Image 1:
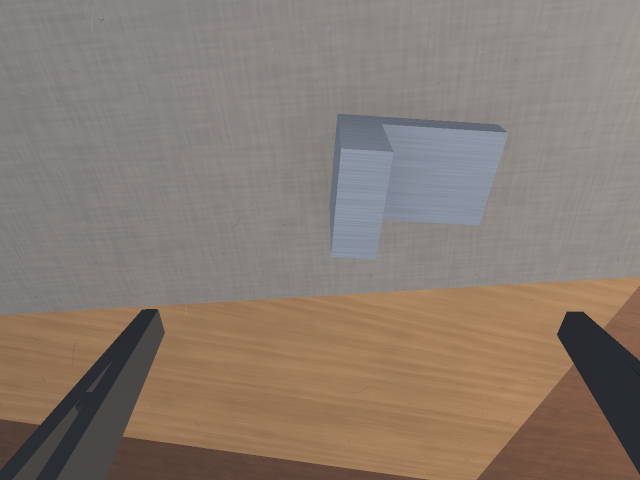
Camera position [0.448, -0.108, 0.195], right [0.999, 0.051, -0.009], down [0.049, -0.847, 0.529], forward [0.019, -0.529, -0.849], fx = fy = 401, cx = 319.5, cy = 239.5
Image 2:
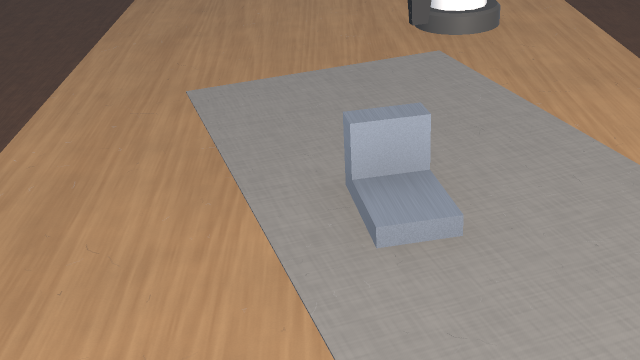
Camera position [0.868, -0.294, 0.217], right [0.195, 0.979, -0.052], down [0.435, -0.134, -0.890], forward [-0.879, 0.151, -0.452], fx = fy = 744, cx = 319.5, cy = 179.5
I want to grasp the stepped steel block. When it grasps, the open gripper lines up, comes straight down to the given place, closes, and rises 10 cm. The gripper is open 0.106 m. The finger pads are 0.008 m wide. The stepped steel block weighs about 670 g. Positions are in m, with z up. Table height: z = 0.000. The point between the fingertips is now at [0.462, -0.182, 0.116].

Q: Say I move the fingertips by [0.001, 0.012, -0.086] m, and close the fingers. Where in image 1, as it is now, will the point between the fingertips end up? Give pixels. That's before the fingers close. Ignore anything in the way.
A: [350, 161]

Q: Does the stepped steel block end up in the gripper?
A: Yes.
